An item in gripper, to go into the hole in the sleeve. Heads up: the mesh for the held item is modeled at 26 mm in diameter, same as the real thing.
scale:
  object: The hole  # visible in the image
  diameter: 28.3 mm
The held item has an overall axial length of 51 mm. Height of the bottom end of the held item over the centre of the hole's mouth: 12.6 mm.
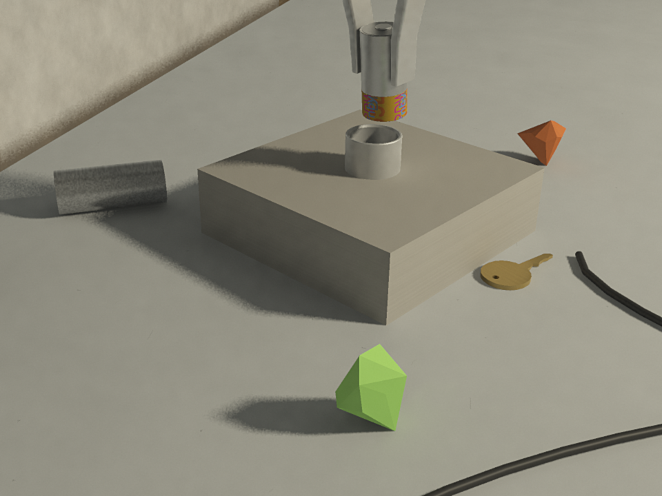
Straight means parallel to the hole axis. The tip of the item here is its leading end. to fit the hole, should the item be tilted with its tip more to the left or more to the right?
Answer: left
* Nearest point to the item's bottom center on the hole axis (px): (374, 113)
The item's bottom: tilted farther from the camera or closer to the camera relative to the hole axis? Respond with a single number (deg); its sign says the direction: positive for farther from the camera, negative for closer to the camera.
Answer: 3.8
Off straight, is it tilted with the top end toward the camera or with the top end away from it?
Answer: Top toward
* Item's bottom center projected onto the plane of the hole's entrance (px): (383, 133)
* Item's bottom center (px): (384, 113)
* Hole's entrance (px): (373, 133)
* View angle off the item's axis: 66.6 degrees
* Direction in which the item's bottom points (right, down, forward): [0.05, 0.84, 0.54]
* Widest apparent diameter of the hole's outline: 48 px
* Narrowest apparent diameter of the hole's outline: 17 px
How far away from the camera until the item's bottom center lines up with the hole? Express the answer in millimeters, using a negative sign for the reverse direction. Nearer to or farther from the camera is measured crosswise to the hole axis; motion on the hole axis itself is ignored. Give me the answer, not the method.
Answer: -0.9
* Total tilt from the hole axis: 5.1 degrees
